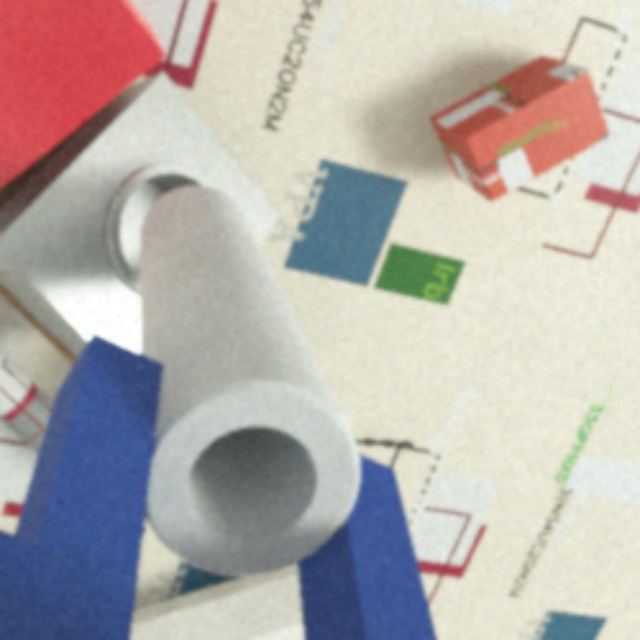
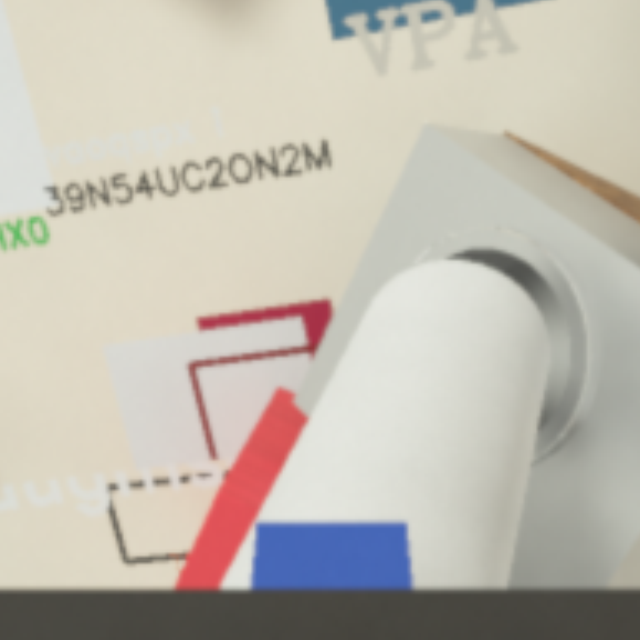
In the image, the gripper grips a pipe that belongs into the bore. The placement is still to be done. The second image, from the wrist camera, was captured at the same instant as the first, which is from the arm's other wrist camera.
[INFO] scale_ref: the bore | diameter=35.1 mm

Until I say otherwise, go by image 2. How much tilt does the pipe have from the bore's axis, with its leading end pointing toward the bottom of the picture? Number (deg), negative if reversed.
-23
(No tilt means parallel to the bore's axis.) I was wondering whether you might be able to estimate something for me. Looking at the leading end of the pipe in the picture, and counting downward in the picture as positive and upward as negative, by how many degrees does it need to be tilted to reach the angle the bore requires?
+23°
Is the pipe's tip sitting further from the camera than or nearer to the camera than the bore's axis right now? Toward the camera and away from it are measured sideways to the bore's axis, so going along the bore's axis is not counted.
nearer
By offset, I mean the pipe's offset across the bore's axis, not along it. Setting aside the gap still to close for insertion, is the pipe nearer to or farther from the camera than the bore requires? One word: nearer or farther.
nearer
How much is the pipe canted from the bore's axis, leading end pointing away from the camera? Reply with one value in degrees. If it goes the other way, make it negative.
24
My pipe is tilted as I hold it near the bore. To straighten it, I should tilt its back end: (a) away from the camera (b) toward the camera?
a
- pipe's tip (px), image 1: [194, 239]
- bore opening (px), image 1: [174, 232]
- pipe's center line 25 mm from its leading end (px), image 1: [201, 268]
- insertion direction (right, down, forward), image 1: [-0.57, 0.06, 0.82]
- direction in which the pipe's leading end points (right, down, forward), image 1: [-0.11, -0.25, 0.96]
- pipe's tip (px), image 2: [454, 350]
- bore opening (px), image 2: [480, 350]
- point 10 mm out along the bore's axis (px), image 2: [447, 353]
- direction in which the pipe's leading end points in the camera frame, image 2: [0.23, -0.43, 0.87]
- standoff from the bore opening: 11.4 mm
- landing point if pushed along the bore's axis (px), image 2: [492, 347]
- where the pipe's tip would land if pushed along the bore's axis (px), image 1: [174, 240]
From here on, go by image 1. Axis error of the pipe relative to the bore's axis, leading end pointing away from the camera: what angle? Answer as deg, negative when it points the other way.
29
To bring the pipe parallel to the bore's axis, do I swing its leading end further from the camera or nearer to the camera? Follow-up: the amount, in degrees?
nearer, 29°
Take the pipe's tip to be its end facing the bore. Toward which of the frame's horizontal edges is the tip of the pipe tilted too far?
Toward the top edge
